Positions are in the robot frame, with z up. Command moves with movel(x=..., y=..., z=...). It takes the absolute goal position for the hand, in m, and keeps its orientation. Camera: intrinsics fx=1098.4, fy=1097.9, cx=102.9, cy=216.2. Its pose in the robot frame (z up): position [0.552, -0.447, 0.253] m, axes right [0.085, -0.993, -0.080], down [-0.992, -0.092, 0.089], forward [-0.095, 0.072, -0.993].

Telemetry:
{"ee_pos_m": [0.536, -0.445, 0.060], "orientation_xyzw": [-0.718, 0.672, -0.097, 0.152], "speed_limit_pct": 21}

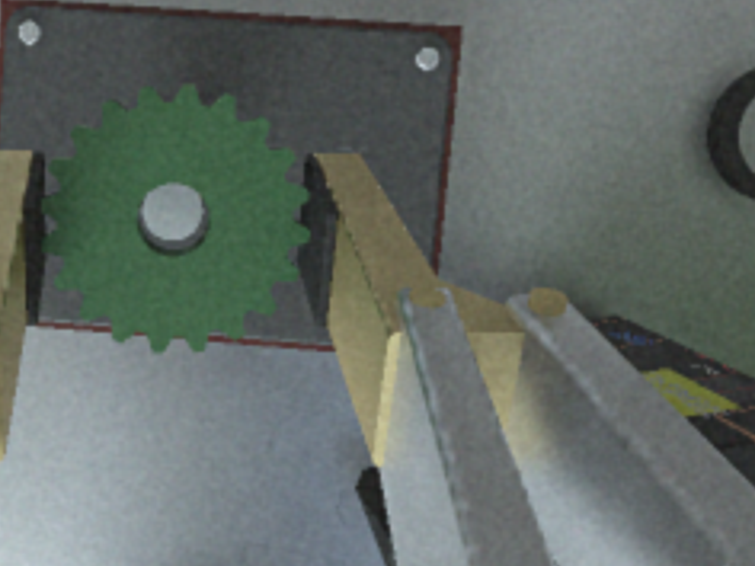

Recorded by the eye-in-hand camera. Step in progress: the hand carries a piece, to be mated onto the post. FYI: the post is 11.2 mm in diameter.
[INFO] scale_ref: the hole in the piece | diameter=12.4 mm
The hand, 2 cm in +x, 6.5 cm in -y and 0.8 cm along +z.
movel(x=0.556, y=-0.510, z=0.068)
